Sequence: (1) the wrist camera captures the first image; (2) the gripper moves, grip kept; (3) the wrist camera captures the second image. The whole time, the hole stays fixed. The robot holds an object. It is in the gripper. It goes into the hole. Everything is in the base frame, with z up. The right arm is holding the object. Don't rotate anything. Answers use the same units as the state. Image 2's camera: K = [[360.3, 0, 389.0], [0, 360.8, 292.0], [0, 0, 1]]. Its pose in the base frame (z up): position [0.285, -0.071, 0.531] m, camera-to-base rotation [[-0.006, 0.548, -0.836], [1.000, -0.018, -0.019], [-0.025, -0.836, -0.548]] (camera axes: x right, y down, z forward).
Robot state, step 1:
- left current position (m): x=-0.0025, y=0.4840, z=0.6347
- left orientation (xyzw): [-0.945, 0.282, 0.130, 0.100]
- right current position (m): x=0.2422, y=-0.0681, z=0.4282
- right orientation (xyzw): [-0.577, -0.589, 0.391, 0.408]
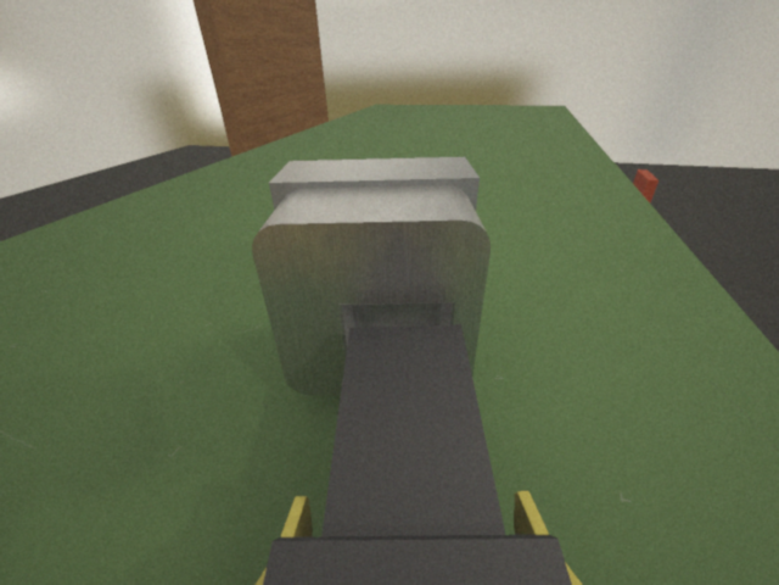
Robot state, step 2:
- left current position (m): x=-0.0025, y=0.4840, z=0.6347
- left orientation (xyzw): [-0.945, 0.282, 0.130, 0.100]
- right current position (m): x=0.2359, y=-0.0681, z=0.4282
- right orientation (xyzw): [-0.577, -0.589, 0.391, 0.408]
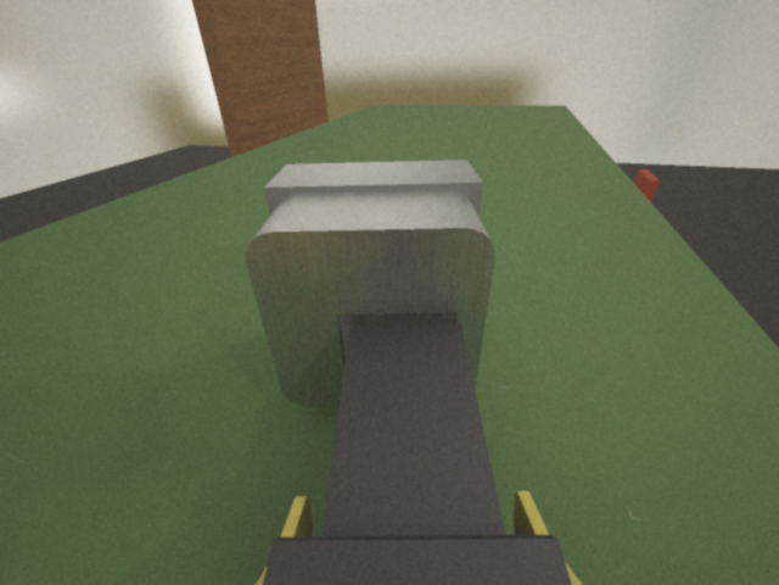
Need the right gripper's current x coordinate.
0.2359
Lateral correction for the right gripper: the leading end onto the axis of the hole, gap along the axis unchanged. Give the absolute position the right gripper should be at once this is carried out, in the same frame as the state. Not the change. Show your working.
Now at x=0.2359, y=-0.0681, z=0.4282
Move by x=0.0000, y=-0.0034, z=-0.0009
x: 0.2359 + 0.0000 = 0.2359
y: -0.0681 - 0.0034 = -0.0715
z: 0.4282 - 0.0009 = 0.4273
Answer: x=0.2359, y=-0.0715, z=0.4273
